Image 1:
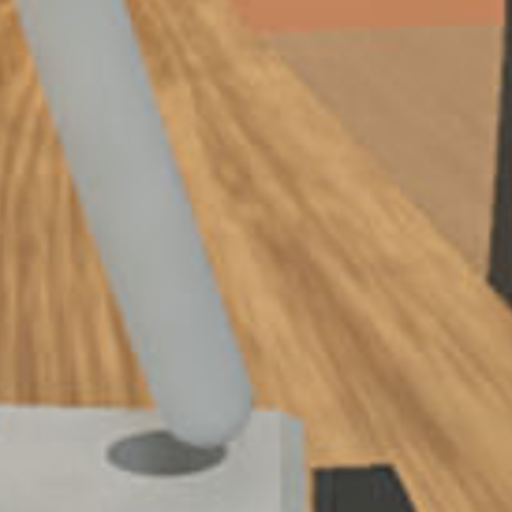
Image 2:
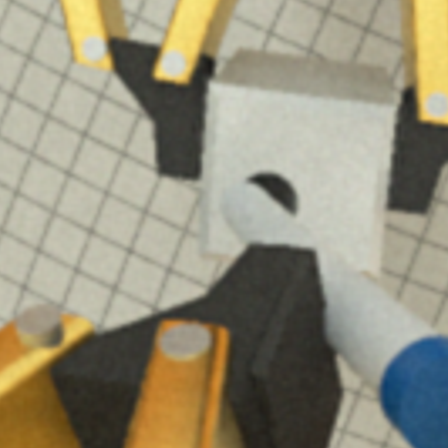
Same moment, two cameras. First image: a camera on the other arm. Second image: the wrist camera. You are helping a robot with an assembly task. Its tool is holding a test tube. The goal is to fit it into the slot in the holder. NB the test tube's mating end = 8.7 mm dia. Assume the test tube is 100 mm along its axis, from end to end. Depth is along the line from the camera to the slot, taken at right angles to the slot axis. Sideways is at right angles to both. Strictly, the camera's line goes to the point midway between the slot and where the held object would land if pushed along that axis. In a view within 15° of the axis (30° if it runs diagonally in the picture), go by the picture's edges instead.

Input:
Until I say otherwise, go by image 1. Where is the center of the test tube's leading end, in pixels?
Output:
(219, 438)
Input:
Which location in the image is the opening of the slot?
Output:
(167, 452)
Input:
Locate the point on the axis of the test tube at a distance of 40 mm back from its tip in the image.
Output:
(76, 22)
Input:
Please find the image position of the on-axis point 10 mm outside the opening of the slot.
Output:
(162, 350)
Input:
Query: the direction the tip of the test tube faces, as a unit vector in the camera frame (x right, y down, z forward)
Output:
[0.28, 0.95, 0.15]
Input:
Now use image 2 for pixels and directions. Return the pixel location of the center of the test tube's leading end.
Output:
(240, 202)
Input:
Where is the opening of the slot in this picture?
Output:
(267, 201)
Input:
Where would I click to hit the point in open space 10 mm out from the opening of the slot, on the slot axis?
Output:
(263, 218)
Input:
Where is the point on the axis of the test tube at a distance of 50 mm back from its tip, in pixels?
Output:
(308, 271)
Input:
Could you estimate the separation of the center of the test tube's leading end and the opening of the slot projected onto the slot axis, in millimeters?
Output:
1 mm
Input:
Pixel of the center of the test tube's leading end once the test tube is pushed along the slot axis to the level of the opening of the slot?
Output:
(240, 200)
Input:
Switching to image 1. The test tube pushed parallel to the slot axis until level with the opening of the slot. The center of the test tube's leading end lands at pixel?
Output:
(220, 451)
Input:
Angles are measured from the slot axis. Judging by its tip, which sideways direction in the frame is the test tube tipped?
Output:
Right
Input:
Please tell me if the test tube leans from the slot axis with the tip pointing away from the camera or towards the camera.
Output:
away
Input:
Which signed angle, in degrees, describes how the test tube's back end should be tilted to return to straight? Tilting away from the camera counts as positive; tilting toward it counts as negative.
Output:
+6°
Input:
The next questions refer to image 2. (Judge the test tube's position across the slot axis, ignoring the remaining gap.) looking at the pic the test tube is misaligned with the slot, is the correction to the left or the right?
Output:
to the right
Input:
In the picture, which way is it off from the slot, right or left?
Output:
left
